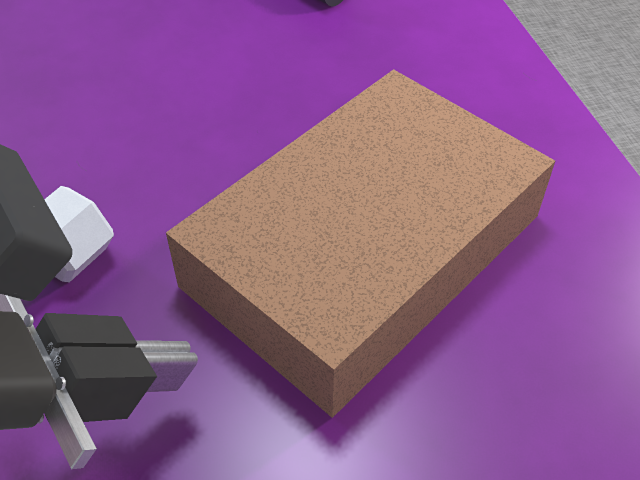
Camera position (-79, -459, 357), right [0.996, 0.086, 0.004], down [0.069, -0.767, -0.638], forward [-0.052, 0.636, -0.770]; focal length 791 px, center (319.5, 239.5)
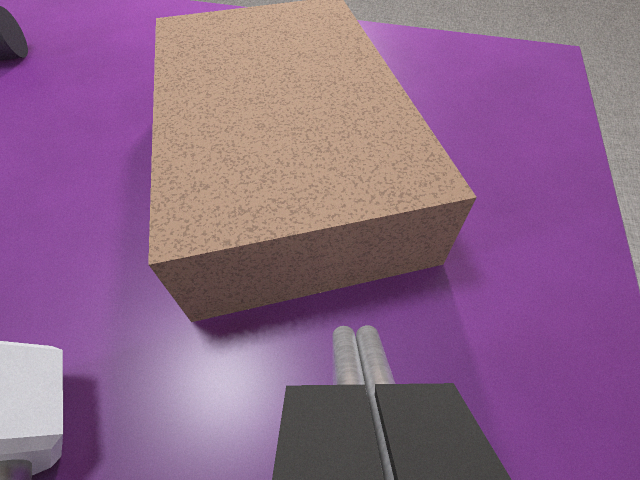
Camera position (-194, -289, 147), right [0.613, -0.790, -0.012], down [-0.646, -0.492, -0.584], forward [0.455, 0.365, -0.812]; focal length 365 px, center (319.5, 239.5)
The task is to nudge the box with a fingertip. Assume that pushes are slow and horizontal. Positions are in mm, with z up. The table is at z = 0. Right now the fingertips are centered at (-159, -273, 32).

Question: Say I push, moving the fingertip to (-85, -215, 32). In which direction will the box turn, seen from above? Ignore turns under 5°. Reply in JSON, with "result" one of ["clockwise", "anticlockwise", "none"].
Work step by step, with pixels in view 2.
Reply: The push goes from (354, 356) to (342, 153).
In view 2, it goes mostly up.
The center of mass is at (281, 125). Projected to the push's height, it's at (279, 111).
The push's line passes right of the center of mass.
Pushing up, right of the center of mass, turns it counterclockwise.
Answer: {"result": "anticlockwise"}

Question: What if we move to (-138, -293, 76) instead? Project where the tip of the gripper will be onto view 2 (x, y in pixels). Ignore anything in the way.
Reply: (495, 272)

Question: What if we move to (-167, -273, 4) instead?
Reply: (337, 399)
